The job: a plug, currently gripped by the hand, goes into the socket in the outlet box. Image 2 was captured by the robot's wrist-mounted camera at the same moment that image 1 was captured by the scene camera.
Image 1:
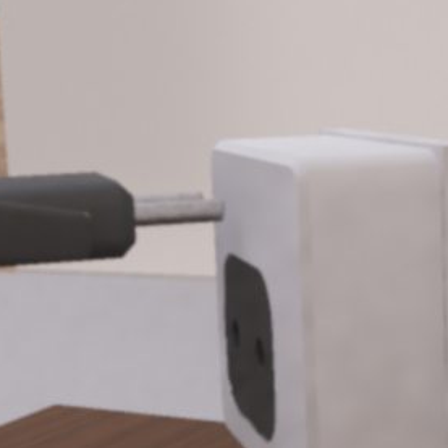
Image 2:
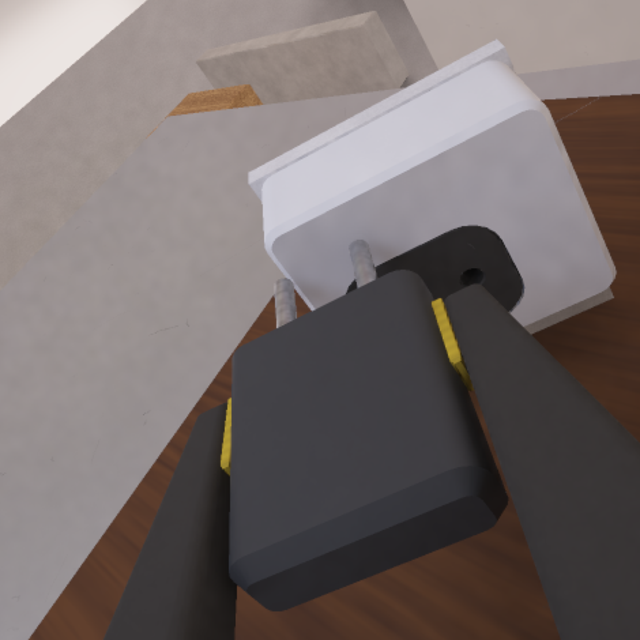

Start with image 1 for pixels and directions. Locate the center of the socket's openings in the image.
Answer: x=247, y=344
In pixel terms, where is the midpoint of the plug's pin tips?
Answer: x=212, y=206
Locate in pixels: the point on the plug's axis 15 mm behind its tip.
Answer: x=135, y=210
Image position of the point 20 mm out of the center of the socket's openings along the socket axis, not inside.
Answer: x=138, y=354
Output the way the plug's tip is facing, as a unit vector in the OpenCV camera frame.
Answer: [0.96, -0.08, 0.29]
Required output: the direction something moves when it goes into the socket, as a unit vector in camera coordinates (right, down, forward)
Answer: [0.96, -0.08, 0.29]
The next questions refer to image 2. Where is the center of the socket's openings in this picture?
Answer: x=435, y=295
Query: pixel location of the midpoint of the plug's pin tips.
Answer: x=320, y=265
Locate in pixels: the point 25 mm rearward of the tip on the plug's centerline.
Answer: x=334, y=351
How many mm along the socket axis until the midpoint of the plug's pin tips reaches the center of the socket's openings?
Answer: 1.6 mm
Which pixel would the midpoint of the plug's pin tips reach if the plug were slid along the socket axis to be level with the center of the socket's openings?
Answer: x=319, y=260
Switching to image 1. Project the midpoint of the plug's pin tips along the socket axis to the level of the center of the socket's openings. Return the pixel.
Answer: x=220, y=205
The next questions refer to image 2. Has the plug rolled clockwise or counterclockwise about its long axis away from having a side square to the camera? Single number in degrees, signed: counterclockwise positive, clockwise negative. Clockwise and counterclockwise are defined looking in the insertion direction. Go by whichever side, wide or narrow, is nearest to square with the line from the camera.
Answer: +22
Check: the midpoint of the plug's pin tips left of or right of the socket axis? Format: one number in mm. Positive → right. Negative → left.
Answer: -23.1
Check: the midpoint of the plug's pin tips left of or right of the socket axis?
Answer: Left
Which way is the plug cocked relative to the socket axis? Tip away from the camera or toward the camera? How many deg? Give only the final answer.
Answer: 0 deg
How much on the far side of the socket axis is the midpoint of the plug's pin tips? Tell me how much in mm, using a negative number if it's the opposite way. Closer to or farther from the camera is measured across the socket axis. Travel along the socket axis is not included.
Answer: -18.9
